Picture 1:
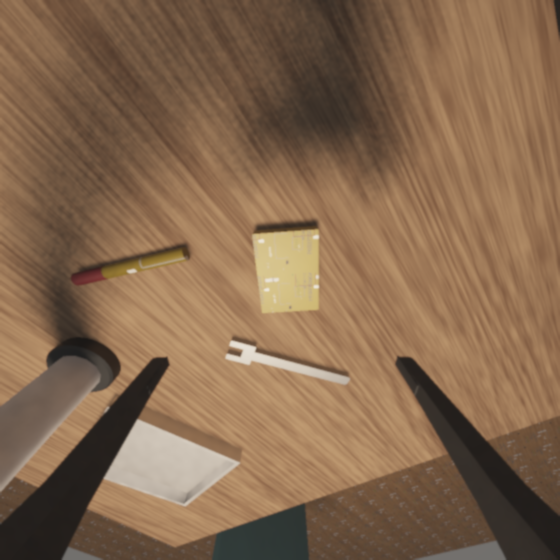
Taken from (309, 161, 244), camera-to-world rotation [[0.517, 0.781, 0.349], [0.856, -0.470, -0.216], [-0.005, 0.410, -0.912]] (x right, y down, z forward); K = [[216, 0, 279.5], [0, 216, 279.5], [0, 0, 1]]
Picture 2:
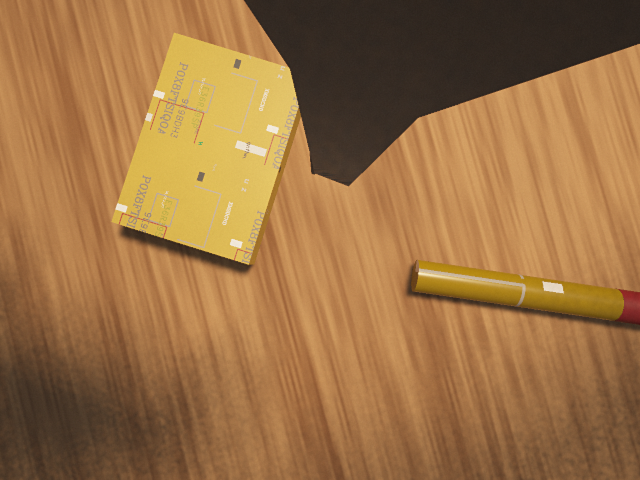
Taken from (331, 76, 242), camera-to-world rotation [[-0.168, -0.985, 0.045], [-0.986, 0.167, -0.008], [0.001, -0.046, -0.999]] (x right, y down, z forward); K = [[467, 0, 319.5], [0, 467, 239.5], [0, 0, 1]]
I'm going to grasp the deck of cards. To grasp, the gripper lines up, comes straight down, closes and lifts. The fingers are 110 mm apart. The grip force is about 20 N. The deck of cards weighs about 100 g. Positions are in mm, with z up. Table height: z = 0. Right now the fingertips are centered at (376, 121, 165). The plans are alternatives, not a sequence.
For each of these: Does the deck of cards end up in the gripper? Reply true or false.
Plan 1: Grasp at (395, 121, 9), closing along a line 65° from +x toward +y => true
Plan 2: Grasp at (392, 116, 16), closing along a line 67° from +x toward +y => true
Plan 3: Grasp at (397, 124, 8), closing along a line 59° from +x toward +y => true
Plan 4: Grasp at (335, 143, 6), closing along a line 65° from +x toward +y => false
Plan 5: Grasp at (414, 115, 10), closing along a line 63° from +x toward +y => true
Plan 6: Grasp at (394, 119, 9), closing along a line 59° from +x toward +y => true
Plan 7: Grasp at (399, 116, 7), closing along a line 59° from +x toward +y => true
